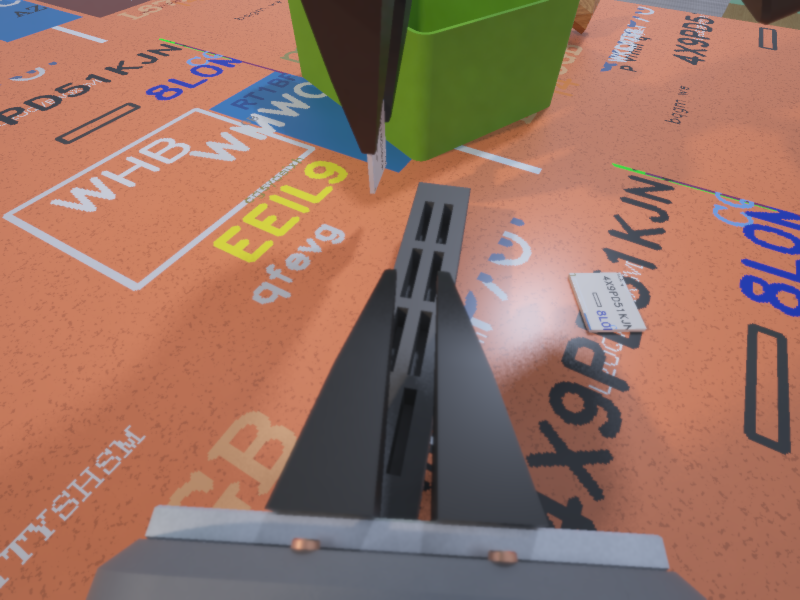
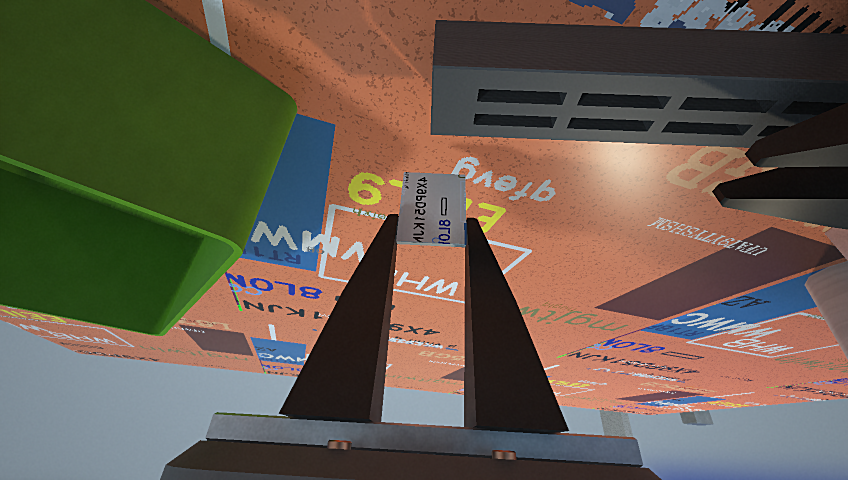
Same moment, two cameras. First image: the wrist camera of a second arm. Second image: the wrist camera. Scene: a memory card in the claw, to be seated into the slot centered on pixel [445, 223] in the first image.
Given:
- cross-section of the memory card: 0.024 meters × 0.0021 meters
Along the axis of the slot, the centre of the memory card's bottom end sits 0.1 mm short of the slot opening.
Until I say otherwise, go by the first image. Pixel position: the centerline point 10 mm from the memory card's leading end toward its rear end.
(377, 159)
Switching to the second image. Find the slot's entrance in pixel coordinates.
(521, 97)
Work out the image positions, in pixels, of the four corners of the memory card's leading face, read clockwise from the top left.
(403, 171), (465, 174), (464, 178), (404, 175)
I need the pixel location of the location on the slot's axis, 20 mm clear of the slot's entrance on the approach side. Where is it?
(528, 143)
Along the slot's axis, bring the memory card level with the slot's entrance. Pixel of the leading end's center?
(434, 174)
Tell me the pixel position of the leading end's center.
(434, 174)
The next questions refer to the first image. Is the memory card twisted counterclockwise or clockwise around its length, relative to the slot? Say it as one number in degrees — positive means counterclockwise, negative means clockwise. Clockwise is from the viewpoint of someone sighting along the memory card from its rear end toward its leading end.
0
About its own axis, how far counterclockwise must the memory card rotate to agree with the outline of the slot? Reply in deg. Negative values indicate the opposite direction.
0
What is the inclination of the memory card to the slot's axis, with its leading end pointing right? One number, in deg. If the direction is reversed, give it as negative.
0
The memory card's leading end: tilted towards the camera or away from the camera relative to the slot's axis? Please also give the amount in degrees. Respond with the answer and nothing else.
0°
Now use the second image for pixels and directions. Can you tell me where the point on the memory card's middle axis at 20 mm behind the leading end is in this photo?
(432, 216)
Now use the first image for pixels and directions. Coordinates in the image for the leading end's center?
(378, 178)
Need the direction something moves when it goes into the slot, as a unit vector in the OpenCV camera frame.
[-0.01, 0.62, 0.78]
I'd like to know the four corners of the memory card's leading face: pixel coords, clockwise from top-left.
(382, 164), (386, 164), (374, 194), (370, 193)
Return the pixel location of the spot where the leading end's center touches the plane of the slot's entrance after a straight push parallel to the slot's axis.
(378, 178)
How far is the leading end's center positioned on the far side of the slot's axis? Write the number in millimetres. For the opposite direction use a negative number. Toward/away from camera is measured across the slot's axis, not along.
31.0
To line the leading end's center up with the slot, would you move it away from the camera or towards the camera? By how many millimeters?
31.0 mm towards
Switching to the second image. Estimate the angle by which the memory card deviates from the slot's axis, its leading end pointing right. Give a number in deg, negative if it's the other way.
0
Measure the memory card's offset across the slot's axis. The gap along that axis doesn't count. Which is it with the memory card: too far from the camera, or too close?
Too far from the camera, 31.2 mm.
